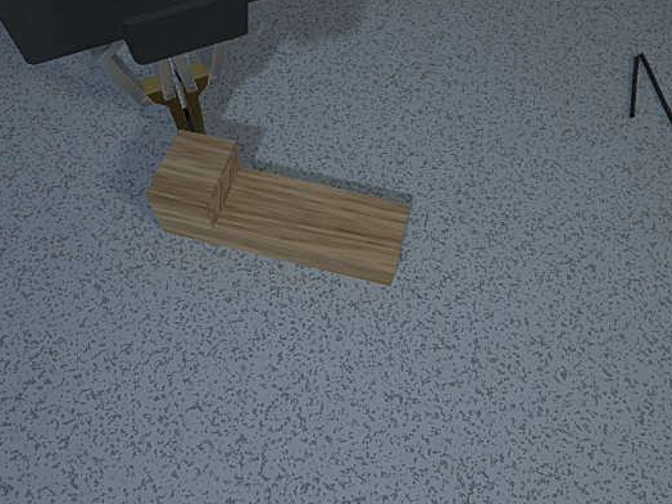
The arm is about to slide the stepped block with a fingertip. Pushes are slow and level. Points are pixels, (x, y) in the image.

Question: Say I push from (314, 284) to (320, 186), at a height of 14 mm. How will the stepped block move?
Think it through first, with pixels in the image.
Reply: In the image, it goes mostly up.
The center of mass is at (264, 208).
The push's line passes right of the center of mass.
Pushing up, right of the center of mass, turns it counterclockwise.
Answer: It slides, and turns counterclockwise by about 40° (seen from above).
